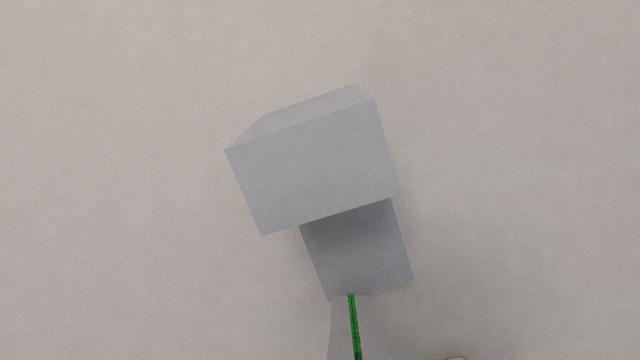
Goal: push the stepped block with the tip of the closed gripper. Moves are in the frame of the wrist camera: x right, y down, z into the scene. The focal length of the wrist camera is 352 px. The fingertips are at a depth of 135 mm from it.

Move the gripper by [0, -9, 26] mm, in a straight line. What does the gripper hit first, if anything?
The stepped block

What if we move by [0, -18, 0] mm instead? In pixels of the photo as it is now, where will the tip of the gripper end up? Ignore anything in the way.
[350, 258]

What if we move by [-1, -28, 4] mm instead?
[347, 229]

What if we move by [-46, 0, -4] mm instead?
[227, 307]

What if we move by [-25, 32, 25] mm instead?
[290, 355]

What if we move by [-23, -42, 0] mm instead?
[290, 195]
